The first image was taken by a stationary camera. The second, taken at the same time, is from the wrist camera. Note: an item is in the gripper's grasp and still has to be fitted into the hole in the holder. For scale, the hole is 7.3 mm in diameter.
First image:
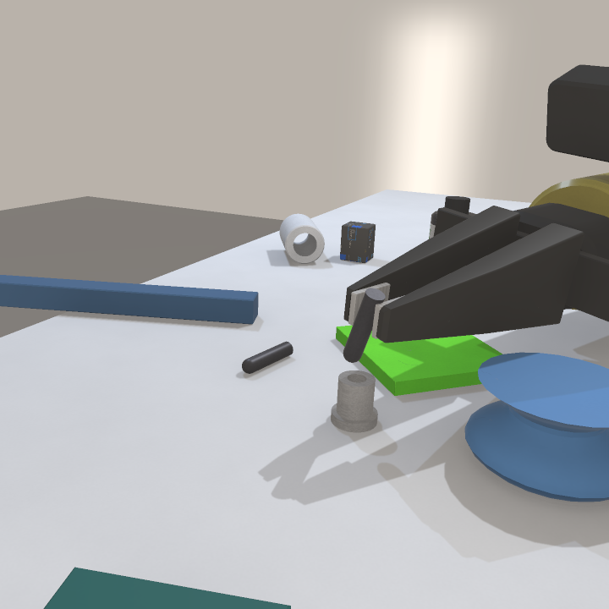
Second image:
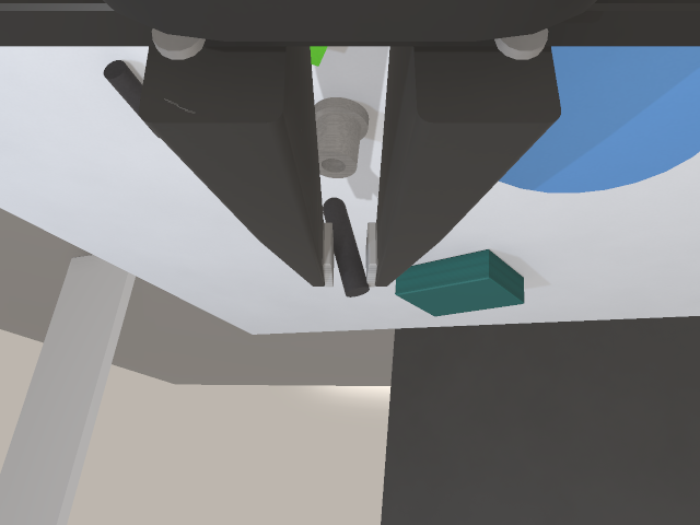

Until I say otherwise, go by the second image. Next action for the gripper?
Tilt the item's tail end 20 deg left, pivoting on its tip. Shift the item 0.8 mm left and 4.6 mm towards the camera. Then guide it straight in.
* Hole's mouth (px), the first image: (356, 378)
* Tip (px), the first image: (349, 360)
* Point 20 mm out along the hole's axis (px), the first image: (360, 328)
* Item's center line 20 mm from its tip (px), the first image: (366, 317)
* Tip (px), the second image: (331, 199)
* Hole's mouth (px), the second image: (333, 165)
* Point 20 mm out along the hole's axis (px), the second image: (325, 225)
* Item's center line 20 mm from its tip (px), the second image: (348, 259)
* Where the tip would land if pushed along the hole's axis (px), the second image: (334, 174)
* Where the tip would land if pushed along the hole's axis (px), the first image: (348, 381)
